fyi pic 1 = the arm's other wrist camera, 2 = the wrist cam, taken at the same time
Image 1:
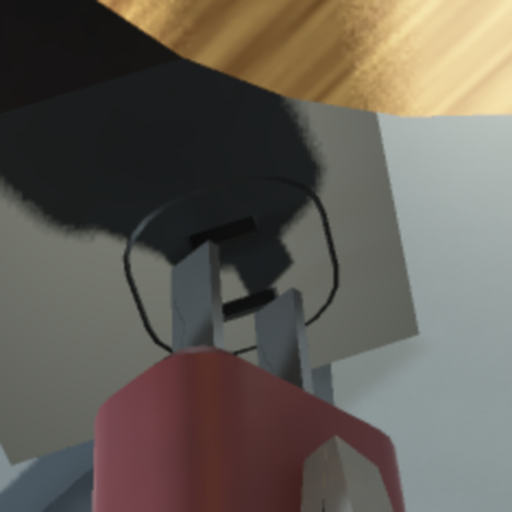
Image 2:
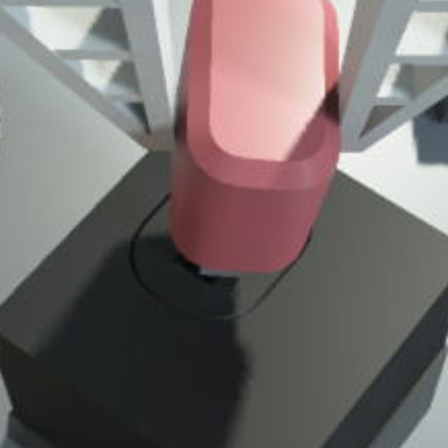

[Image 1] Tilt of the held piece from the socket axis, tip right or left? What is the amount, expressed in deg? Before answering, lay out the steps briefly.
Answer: Tip at (236, 278)
20 mm back along its center line: (248, 441)
If it were straight, that would be at (280, 433)
The difference has a component of 32.9 px left
At about 9.98 px/mm, that's 32.9 / 9.98 = 3.3 mm
Its back end leans asin(3.3 / 20) = 9° that way, so its tip points right
=> right, 9 degrees

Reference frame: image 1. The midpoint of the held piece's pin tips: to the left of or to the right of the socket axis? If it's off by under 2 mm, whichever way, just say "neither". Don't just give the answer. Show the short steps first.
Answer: Tip at (236, 278), socket at (234, 271)
Gap along the axis ≈ 1.2 mm
Pushed straight in, it lands at (234, 270)
Its miss has a component of 0.0 px left
Scale that way ≈ 8.86 px/mm
Offset = 0.0 / 8.86 = 0.0 mm
=> neither

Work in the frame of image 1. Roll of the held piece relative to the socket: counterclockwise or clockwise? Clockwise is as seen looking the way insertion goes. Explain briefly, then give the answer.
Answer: Across its tip, its midline runs from (217, 292) to (255, 264)
Matched to the socket, that would run from (209, 283) to (264, 273)
So it's rolled about 36° counterclockwise
=> counterclockwise
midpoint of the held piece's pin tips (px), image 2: (220, 235)
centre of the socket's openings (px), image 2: (221, 238)
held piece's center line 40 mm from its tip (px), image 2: (261, 90)
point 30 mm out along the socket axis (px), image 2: (220, 116)
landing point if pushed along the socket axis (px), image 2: (220, 239)
